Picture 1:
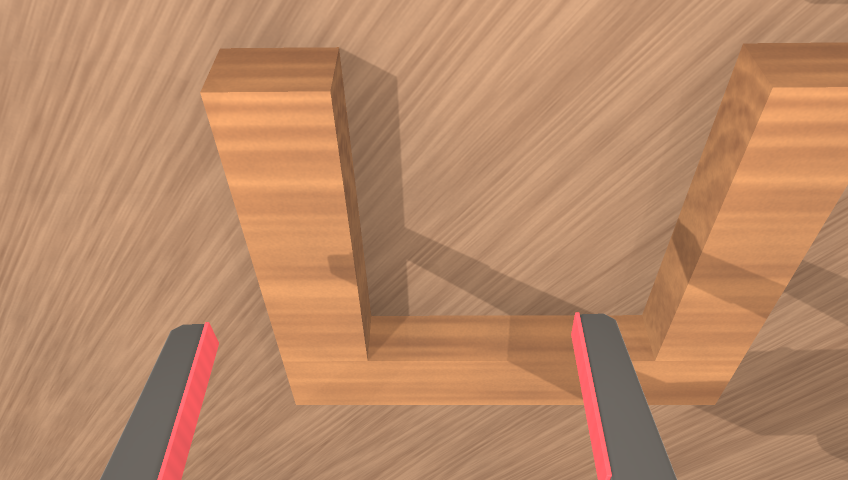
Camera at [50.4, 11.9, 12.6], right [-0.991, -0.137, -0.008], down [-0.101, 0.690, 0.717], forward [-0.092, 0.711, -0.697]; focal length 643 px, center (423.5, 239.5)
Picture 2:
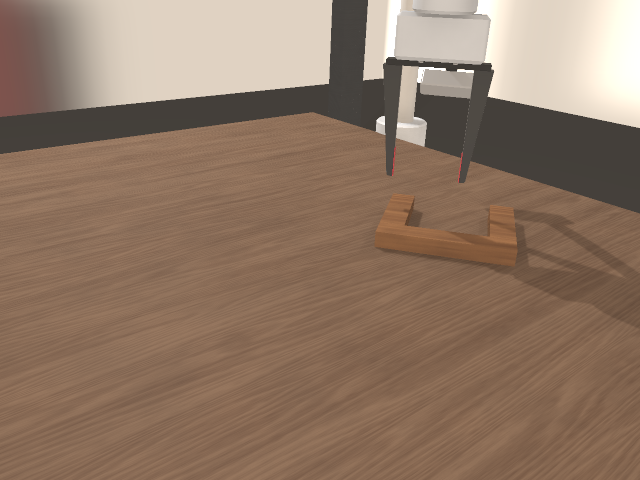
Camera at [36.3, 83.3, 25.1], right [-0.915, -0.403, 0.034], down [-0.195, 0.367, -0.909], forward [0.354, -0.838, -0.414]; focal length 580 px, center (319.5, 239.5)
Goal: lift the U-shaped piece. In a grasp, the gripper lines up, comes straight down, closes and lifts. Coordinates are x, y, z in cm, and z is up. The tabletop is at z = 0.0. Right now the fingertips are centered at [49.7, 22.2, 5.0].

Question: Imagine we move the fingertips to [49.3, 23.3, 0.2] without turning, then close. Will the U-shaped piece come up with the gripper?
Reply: No.
